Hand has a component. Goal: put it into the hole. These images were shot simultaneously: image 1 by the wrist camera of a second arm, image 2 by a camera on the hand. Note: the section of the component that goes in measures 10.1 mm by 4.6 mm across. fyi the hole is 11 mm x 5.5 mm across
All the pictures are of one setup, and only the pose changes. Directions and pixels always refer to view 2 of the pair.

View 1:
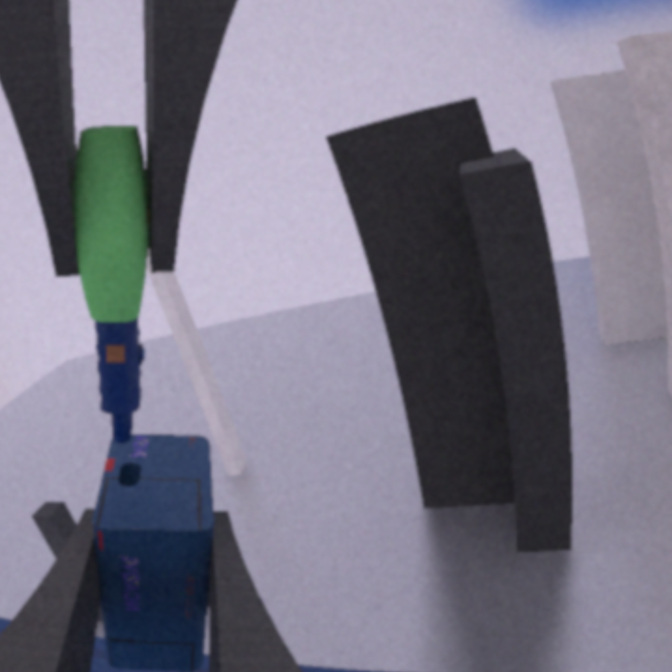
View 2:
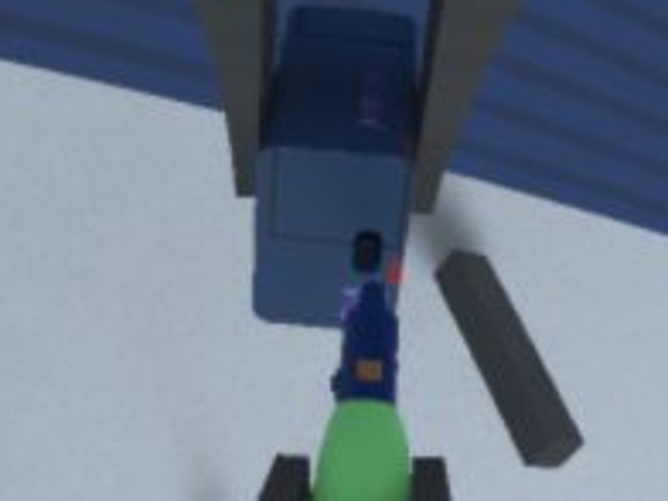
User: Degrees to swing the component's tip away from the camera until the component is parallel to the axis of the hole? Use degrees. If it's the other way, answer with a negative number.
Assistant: -4.7
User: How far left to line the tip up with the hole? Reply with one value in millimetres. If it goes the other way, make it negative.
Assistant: 1.4
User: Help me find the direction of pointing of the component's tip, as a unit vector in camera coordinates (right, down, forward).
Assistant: [0.06, -0.66, 0.75]

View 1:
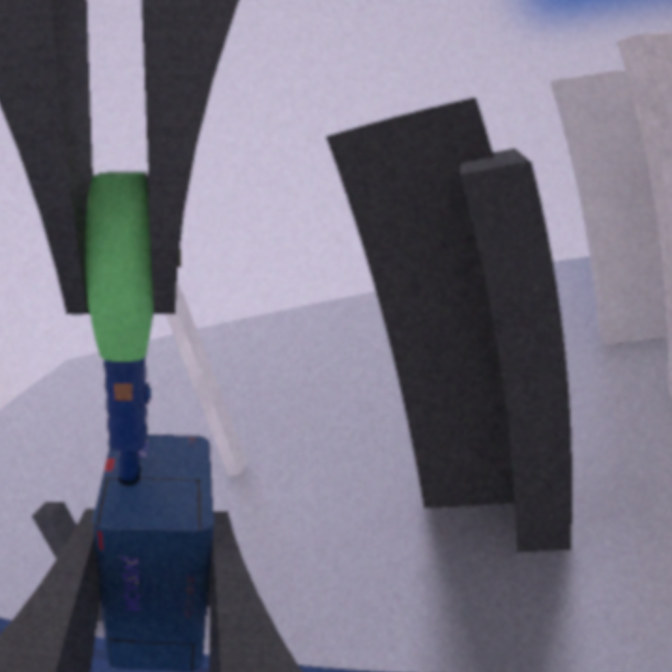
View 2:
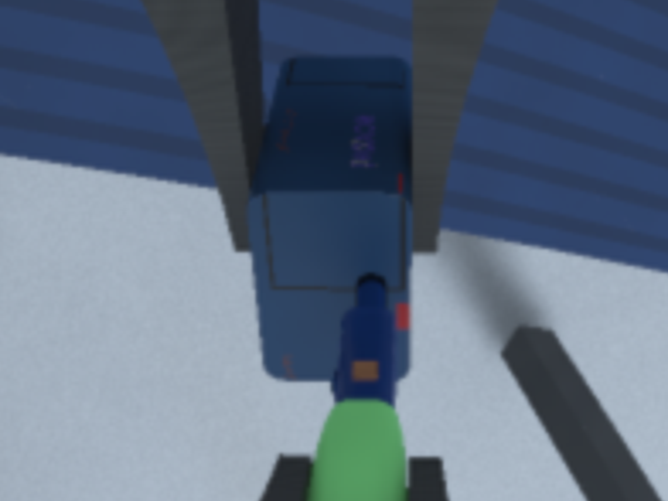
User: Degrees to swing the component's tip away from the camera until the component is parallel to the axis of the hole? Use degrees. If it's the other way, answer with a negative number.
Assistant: 0.0
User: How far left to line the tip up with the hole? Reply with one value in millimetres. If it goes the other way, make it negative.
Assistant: 0.0
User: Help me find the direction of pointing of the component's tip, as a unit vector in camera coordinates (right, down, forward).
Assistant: [0.06, -0.66, 0.75]

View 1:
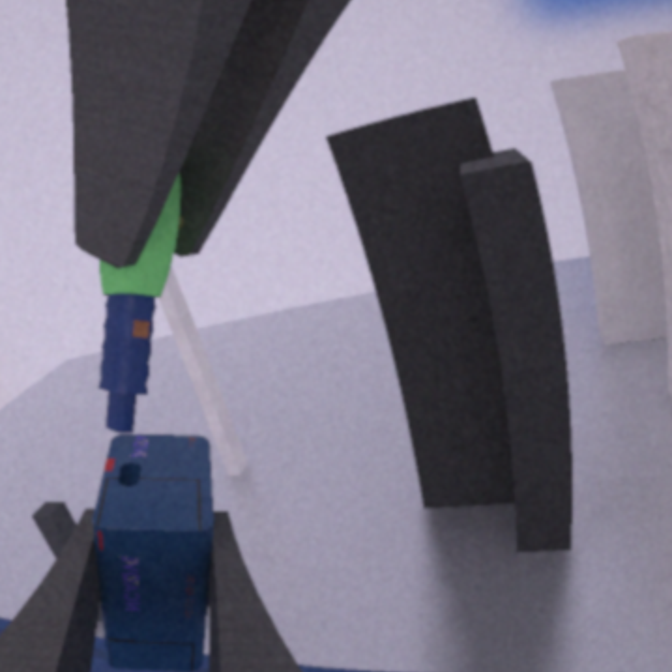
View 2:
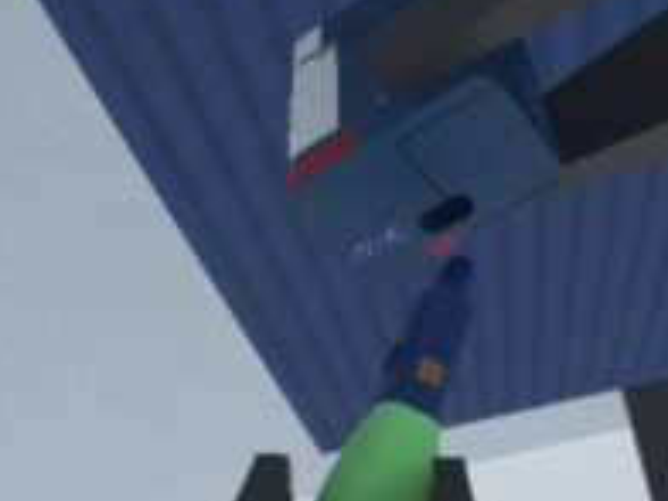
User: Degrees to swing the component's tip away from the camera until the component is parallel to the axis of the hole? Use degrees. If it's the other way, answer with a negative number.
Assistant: 6.0
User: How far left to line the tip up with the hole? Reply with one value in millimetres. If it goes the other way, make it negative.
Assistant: 0.2
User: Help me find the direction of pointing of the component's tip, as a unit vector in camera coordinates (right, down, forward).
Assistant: [0.33, -0.77, 0.54]
